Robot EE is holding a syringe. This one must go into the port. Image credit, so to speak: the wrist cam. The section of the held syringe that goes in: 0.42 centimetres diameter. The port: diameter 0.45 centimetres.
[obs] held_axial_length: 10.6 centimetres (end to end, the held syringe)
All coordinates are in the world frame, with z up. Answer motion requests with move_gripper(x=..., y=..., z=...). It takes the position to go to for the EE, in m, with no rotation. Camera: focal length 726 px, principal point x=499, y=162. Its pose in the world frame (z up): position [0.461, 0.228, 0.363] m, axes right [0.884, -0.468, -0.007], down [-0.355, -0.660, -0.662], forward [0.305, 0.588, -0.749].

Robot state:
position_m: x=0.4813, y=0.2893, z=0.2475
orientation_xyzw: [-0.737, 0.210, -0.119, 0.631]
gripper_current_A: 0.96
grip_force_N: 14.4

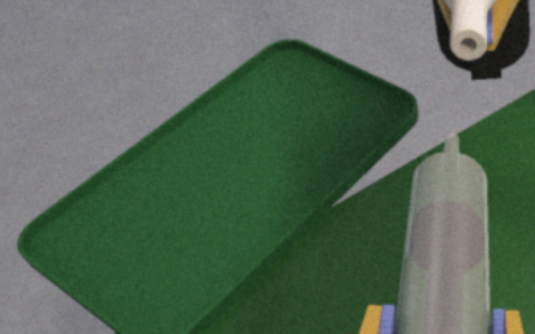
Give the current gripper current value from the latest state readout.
0.96 A

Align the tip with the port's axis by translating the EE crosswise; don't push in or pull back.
move_gripper(x=0.4860, y=0.2891, z=0.2587)
